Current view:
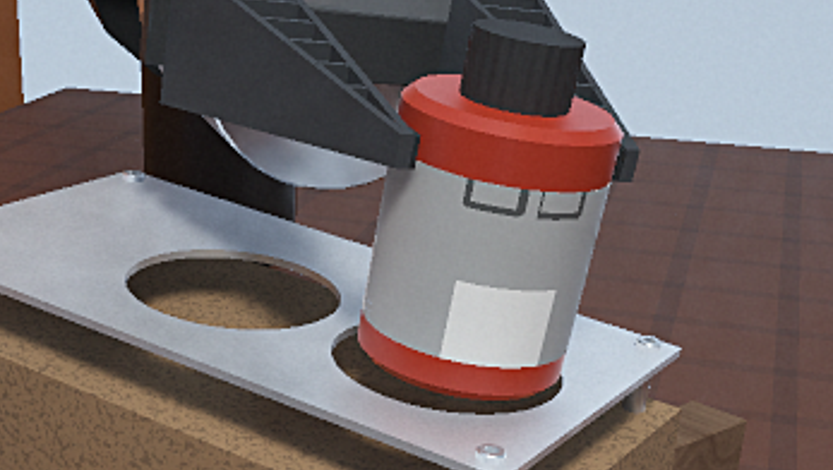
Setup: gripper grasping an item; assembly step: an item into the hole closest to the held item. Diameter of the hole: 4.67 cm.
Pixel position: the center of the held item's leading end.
x=456, y=360
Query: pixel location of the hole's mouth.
x=446, y=362
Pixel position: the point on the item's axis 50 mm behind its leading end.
x=513, y=104
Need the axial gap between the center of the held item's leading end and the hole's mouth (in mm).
1.9 mm
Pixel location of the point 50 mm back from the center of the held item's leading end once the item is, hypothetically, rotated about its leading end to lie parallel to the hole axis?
x=502, y=104
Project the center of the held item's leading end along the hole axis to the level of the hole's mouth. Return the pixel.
x=455, y=369
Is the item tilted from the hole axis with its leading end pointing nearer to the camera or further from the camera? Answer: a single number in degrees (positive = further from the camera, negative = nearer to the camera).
-1
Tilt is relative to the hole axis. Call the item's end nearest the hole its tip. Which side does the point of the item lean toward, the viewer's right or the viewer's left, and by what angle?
The viewer's left, 2°
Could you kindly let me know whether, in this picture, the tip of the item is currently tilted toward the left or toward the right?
The tip is tilted toward the left.
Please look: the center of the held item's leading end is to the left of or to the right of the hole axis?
Right
